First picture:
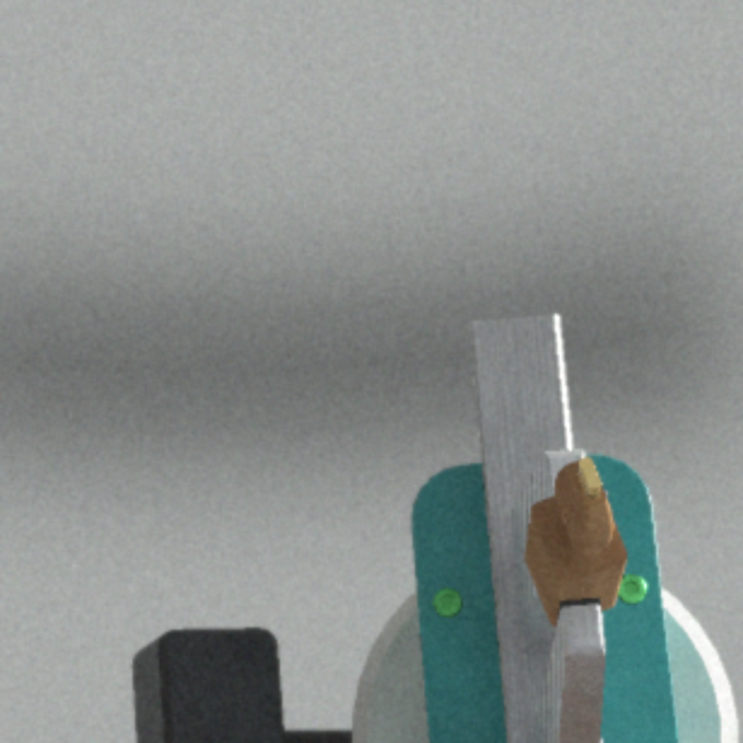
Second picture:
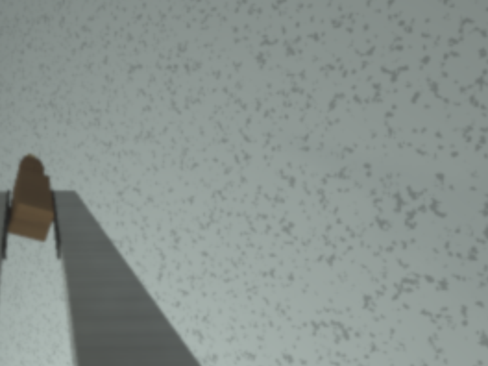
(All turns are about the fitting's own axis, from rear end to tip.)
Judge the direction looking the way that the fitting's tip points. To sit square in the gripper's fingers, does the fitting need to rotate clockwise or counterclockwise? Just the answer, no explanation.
Counterclockwise

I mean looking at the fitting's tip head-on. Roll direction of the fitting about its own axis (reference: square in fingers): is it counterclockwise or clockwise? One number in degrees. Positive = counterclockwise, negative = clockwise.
16

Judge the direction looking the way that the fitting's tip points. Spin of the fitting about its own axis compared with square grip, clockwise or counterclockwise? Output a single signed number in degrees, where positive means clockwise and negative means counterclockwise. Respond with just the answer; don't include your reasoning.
16
